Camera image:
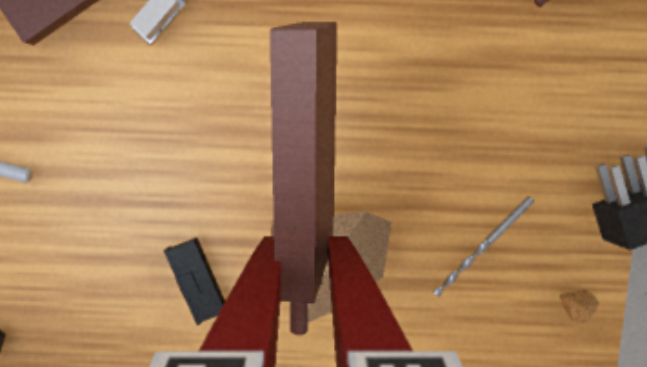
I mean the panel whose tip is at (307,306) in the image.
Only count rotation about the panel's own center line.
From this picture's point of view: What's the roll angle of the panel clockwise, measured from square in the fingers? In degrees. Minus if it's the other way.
9
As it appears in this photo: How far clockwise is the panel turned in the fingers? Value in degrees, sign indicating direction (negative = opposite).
9
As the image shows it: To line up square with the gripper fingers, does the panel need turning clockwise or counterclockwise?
Counterclockwise
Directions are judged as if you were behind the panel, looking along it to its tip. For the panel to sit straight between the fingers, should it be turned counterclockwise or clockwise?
Counterclockwise
